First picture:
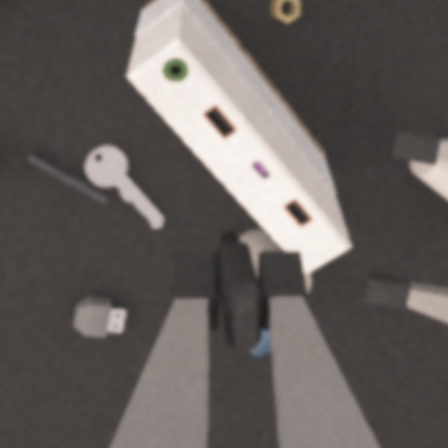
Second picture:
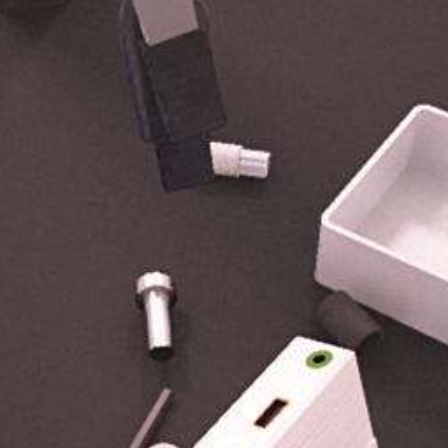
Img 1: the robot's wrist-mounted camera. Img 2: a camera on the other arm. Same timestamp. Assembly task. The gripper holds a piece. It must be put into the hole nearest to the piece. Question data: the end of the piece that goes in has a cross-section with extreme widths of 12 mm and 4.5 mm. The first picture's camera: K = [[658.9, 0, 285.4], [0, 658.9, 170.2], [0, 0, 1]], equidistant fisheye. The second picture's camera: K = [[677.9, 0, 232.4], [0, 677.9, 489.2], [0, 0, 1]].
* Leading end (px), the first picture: (230,249)
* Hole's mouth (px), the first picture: (220,122)
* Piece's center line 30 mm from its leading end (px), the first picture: (241,308)
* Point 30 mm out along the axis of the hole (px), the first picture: (222,163)
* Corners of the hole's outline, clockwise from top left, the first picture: (204,114), (215,106), (235,130), (224,137)
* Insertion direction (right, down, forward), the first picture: [-0.12, -0.53, 0.84]
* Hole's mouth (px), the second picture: (270,413)
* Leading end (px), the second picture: (189,184)
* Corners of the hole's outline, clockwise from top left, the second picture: (276,397), (289,402), (264,429), (252,424)
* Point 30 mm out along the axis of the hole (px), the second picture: (243,340)
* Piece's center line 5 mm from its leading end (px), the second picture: (185,162)
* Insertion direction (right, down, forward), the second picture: [0.30, 0.62, 0.73]
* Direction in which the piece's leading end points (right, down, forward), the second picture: [0.11, 0.65, 0.75]
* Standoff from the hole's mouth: 77.0 mm
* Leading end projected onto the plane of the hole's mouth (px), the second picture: (273,412)
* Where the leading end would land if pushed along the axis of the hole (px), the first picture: (221,120)
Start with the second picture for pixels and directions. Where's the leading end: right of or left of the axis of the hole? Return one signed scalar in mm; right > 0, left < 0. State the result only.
0.9
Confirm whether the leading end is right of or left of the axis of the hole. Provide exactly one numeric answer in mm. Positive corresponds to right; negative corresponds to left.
0.9
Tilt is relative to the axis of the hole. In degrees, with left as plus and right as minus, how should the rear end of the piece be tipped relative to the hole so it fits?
+11°
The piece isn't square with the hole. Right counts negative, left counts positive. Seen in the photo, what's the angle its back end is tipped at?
-11°
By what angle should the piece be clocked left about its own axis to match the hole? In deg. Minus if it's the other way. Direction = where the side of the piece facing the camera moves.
-36
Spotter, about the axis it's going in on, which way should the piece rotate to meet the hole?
Counterclockwise
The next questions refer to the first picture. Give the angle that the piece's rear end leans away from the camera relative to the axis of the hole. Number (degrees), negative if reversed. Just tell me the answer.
-11
